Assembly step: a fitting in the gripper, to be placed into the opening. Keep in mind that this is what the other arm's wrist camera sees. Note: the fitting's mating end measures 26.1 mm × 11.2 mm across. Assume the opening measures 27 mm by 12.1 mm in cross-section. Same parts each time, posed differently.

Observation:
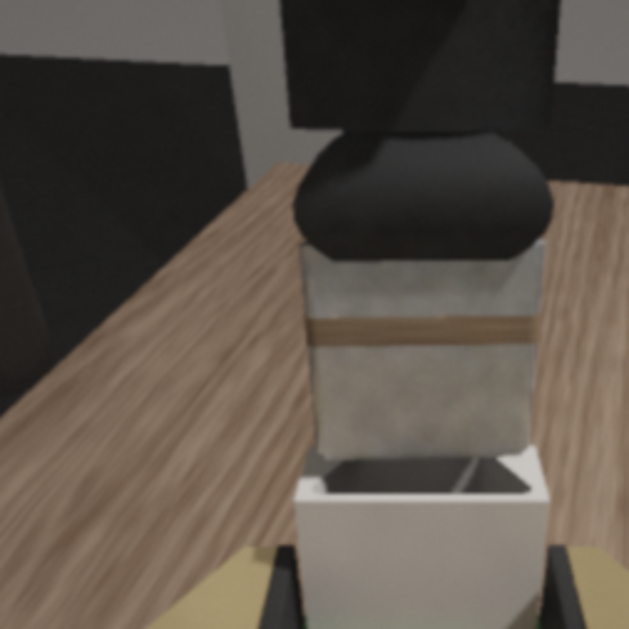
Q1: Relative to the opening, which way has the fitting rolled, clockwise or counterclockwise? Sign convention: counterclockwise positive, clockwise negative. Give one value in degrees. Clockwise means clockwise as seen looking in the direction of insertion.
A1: 2
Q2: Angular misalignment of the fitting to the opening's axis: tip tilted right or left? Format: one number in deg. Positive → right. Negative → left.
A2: 0

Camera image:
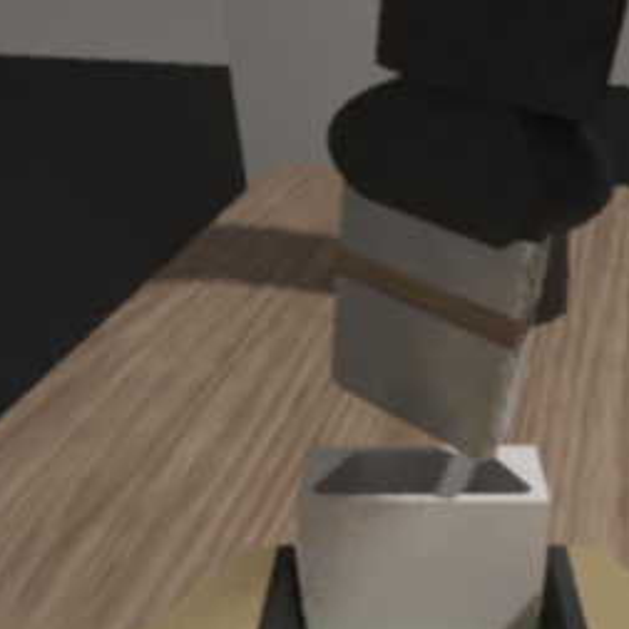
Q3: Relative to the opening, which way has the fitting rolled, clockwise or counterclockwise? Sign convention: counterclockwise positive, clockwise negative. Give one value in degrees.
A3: -40
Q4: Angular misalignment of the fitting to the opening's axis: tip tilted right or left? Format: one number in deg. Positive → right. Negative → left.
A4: -8

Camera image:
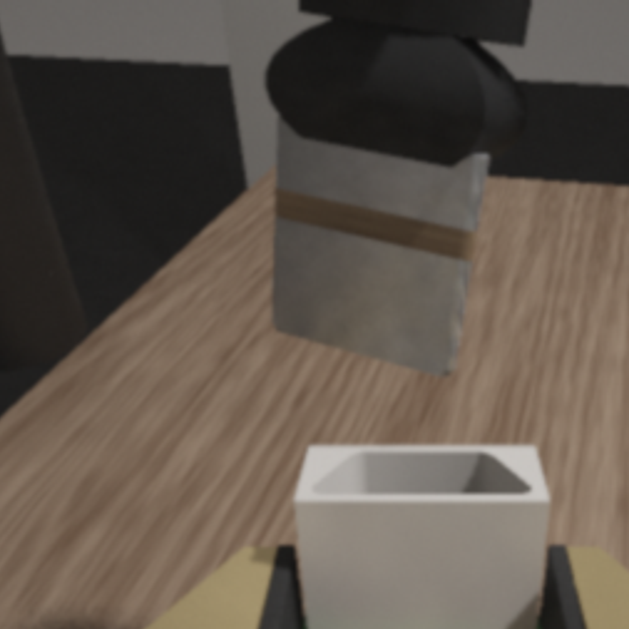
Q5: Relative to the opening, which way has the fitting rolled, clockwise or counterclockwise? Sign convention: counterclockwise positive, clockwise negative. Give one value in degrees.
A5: -23
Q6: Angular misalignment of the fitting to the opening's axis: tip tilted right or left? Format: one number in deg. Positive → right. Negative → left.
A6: -8

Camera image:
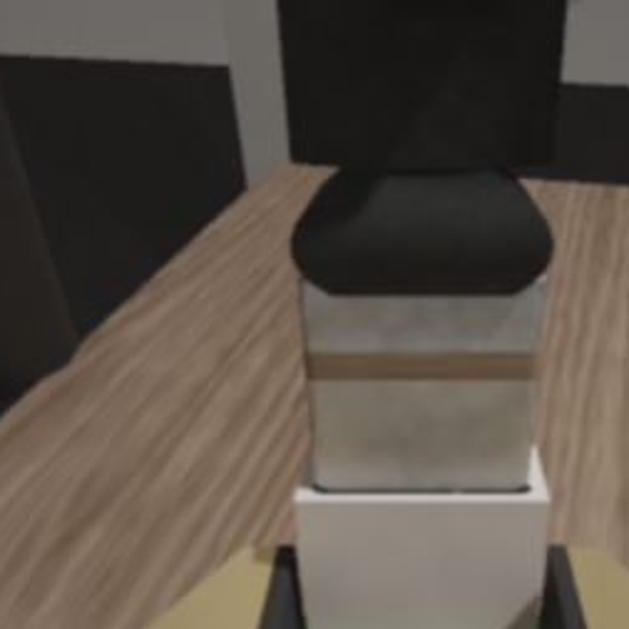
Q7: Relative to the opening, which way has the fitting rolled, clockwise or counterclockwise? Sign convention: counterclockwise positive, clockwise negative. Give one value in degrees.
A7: 0
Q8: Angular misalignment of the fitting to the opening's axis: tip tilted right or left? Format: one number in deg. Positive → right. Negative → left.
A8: 0

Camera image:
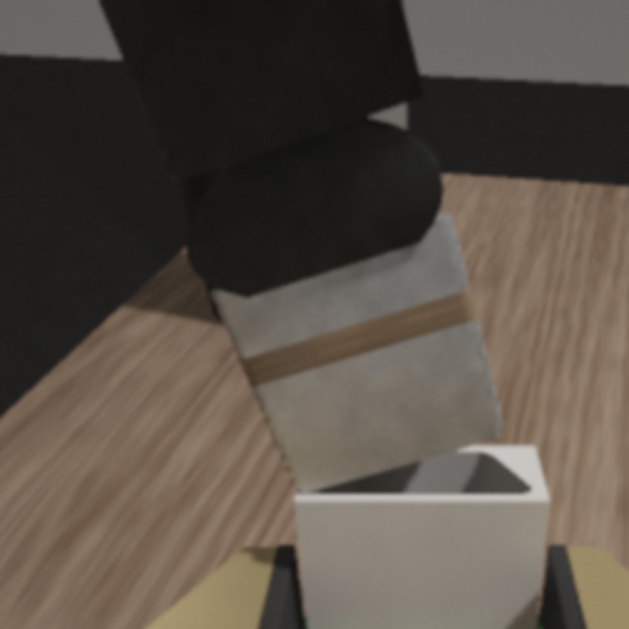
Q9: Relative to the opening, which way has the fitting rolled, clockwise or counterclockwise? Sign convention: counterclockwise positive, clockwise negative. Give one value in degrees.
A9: 1
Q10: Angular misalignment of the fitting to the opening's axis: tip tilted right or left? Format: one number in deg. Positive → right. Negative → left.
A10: 16

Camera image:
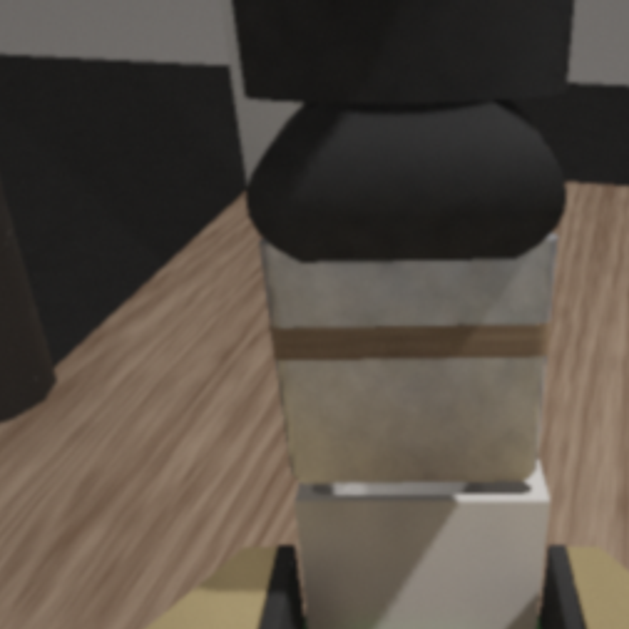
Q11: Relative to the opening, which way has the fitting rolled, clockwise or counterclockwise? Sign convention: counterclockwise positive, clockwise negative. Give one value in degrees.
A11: 0
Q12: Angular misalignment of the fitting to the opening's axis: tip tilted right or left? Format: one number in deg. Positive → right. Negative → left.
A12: 1

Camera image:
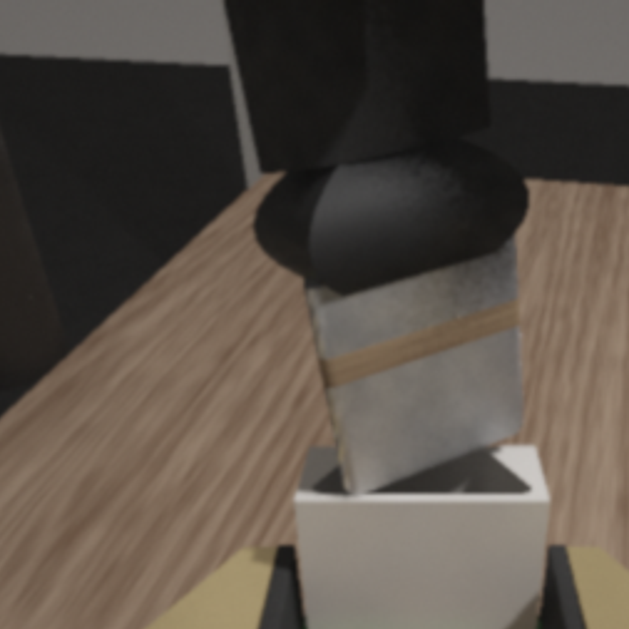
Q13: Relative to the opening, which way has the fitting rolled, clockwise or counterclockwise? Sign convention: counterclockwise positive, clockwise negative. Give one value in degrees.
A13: 30
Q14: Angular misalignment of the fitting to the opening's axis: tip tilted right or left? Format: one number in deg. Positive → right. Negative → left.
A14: 7

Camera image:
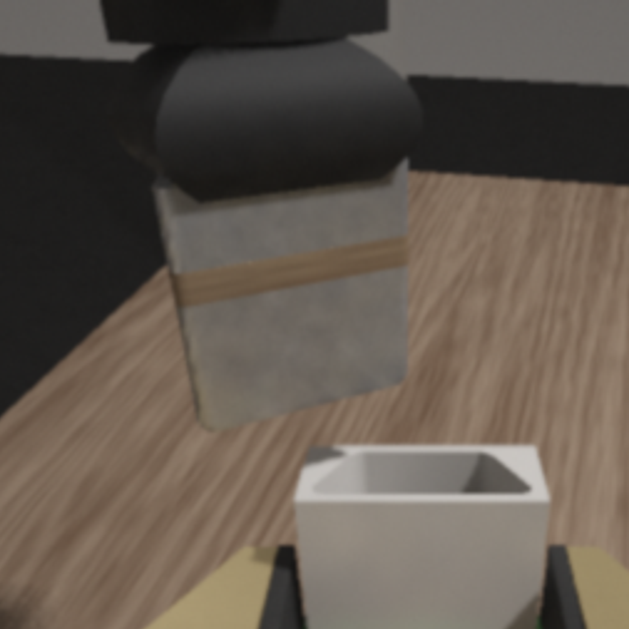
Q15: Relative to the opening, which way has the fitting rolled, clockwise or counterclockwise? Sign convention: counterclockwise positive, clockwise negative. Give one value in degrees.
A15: 31
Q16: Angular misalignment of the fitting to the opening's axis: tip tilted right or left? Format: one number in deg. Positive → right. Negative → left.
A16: 0
